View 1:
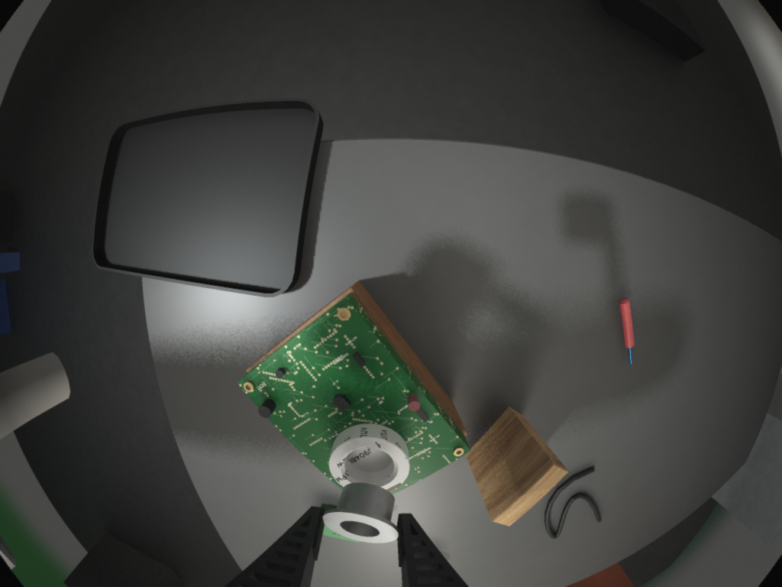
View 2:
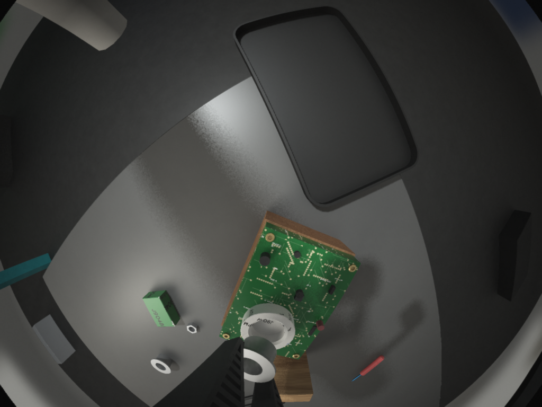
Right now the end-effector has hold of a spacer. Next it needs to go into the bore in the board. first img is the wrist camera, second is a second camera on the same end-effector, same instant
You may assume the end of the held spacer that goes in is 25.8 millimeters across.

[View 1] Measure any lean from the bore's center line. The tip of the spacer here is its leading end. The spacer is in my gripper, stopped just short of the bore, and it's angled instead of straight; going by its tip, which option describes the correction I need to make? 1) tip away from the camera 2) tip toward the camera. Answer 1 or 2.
1

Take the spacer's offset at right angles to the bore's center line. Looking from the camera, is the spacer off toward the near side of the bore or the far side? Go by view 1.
Far side

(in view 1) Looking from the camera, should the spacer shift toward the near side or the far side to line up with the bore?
Near side

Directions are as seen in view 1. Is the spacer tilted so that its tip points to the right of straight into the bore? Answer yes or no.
yes

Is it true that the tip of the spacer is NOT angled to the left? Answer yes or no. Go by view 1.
yes
